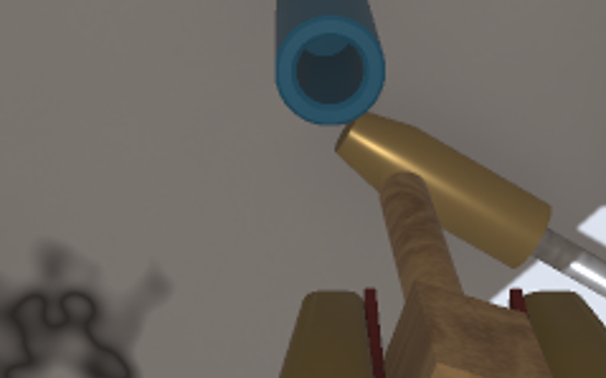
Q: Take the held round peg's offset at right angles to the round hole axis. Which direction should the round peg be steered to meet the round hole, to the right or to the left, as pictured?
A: It should be steered to the left.

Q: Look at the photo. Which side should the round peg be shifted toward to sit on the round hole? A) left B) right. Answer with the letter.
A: A

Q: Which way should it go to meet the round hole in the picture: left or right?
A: Left

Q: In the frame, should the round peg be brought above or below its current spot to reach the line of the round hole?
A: Above

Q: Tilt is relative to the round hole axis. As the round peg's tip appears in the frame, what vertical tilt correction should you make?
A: Tip tilted down

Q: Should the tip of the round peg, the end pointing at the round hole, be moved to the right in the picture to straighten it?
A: Yes
